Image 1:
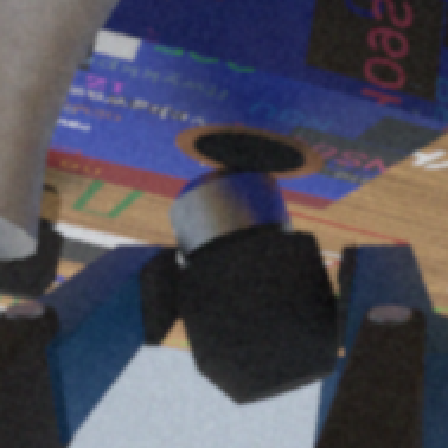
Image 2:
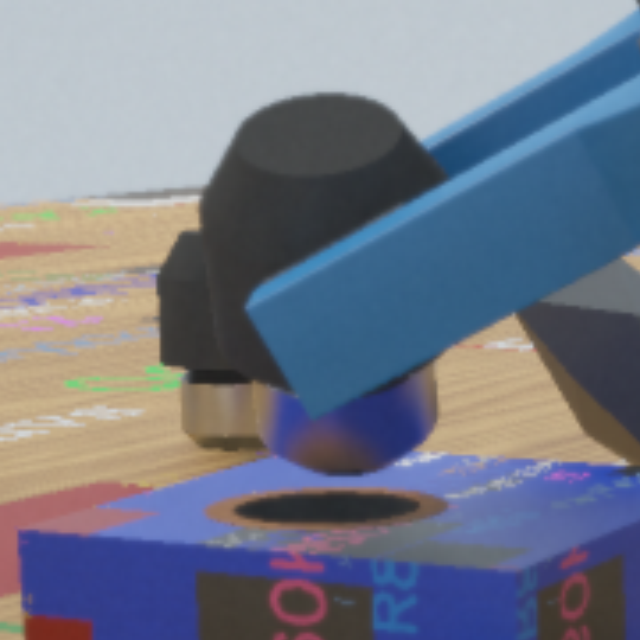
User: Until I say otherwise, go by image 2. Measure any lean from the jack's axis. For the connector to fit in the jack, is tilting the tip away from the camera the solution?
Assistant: No
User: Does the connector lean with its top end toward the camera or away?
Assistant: toward
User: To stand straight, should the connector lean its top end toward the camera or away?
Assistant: away
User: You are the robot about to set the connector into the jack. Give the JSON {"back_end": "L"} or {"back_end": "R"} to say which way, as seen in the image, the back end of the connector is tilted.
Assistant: {"back_end": "L"}
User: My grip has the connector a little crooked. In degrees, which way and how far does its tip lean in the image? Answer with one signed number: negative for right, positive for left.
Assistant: -4°
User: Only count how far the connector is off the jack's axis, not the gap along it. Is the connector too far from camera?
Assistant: Yes
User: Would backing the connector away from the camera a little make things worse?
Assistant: Yes
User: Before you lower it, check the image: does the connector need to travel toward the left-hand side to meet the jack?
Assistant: Yes
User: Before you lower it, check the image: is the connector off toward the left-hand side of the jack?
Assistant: No
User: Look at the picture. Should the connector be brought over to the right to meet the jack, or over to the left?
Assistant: left
